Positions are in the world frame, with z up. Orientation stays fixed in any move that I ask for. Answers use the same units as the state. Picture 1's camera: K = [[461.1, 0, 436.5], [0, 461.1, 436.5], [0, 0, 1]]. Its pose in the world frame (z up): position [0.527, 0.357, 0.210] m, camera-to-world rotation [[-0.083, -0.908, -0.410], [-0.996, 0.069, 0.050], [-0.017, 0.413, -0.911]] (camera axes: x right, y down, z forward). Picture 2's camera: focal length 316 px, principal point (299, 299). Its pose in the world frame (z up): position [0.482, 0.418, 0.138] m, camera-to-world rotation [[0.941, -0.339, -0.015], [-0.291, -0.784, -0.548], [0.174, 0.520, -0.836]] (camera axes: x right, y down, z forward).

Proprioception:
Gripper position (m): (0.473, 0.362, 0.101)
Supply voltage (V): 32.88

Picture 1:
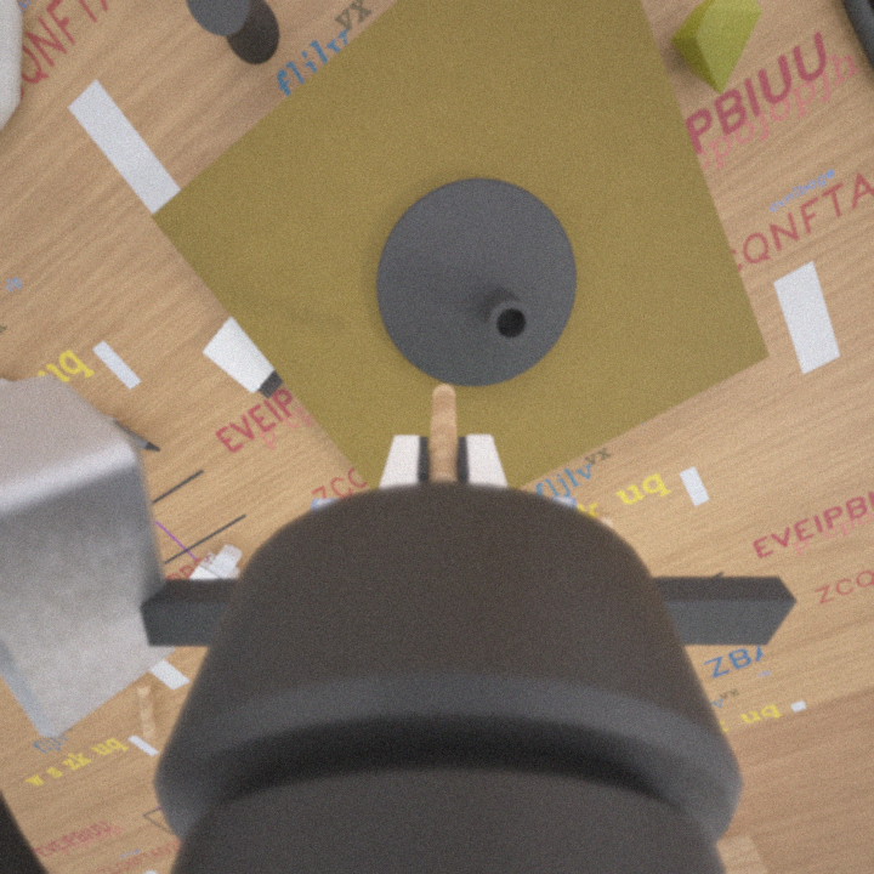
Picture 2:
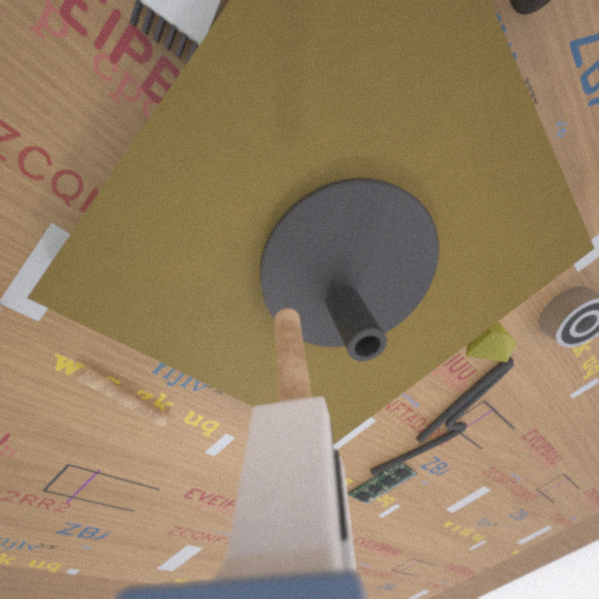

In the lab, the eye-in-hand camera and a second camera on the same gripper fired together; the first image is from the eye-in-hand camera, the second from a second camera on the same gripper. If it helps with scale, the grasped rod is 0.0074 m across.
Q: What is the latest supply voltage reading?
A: 32.88 V
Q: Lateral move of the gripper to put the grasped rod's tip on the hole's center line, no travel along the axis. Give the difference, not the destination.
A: (0.022, -0.023, 0.000)
